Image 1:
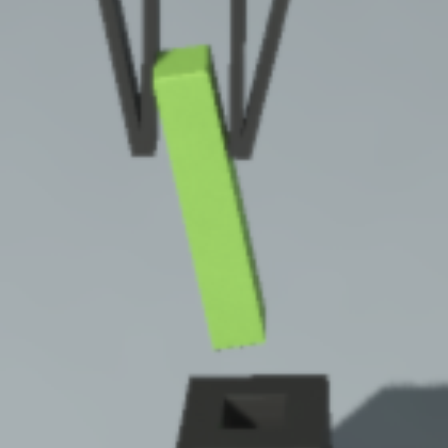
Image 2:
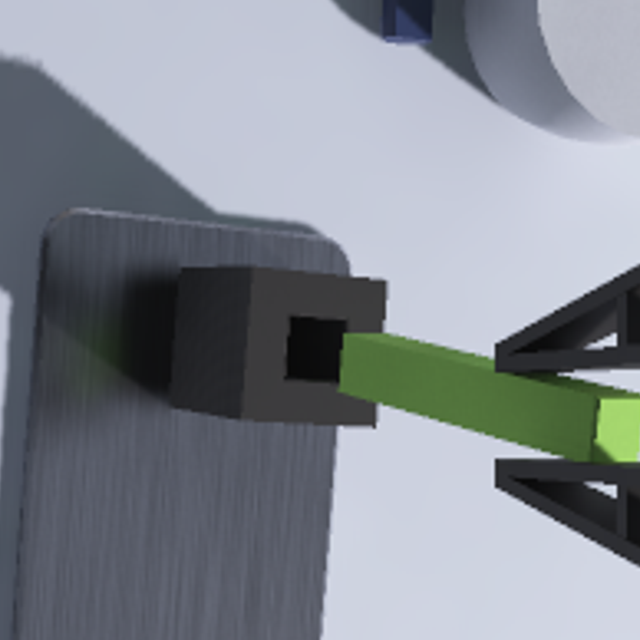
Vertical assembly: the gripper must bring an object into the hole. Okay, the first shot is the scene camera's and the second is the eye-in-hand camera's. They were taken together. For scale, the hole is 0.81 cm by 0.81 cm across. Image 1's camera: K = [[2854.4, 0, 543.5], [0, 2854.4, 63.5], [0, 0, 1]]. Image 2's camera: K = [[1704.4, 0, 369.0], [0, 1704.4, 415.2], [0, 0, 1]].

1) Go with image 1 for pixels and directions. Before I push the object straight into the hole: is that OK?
No. Swing the object's rear end 7 deg right and 8 deg away from the camera, pivoting on its tip. Roll it 3 deg clockwise, as seen from its rear end. Move the object 1.1 mm right. Then push it straight in.

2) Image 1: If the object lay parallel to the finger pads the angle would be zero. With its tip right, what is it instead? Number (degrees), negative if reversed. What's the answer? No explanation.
10
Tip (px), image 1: (240, 332)
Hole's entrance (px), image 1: (253, 411)
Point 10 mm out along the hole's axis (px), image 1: (249, 348)
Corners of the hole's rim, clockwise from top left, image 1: (226, 396), (285, 395), (280, 426), (221, 427)
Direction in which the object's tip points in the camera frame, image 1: [0.11, 0.83, 0.55]
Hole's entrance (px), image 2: (316, 348)
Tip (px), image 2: (362, 362)
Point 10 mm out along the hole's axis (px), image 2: (352, 352)
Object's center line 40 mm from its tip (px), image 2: (590, 422)
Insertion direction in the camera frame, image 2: [-0.47, -0.07, 0.88]
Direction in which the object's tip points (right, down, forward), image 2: [-0.59, -0.18, 0.78]
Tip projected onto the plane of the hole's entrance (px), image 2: (316, 357)
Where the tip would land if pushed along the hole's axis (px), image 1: (245, 412)
